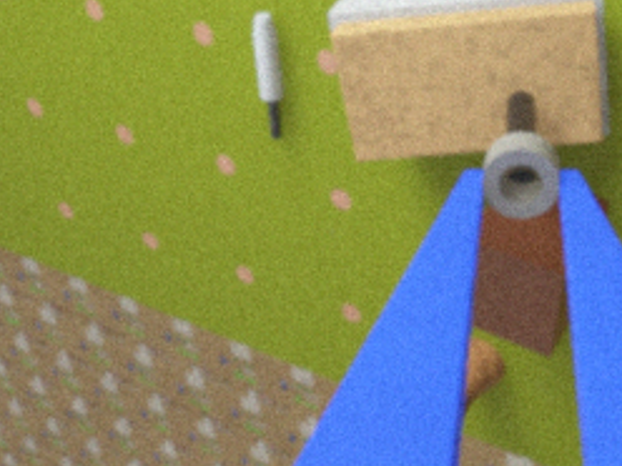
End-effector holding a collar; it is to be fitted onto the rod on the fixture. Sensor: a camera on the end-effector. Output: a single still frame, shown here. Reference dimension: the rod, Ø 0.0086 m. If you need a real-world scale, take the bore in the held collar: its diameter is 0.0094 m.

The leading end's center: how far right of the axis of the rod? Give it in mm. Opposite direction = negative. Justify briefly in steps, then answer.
Leading end at (522, 165), rod at (521, 186)
Gap along the axis ≈ 3.6 mm
Pushed straight on, it lands at (522, 157)
Its miss has a component of 1.4 px right
Scale that way ≈ 4.4 px/mm
Offset = 1.4 / 4.4 = 0.3 mm
=> 0.3

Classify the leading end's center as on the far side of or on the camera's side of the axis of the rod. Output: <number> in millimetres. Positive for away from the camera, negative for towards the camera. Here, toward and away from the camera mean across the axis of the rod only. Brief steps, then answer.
Leading end at (522, 165), rod at (521, 186)
Gap along the axis ≈ 3.6 mm
Pushed straight on, it lands at (522, 157)
Its miss has a component of 28.2 px towards the camera
Scale that way ≈ 3.91 px/mm
Offset = 28.2 / 3.91 = 7.2 mm
=> -7.2

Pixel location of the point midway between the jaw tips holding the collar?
(521, 176)

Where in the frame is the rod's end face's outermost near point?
(521, 169)

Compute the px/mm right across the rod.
4.4

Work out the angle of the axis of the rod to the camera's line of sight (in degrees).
29

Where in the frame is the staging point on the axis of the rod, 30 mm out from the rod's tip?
(520, 261)

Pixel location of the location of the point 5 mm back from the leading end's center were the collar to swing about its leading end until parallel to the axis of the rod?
(522, 175)
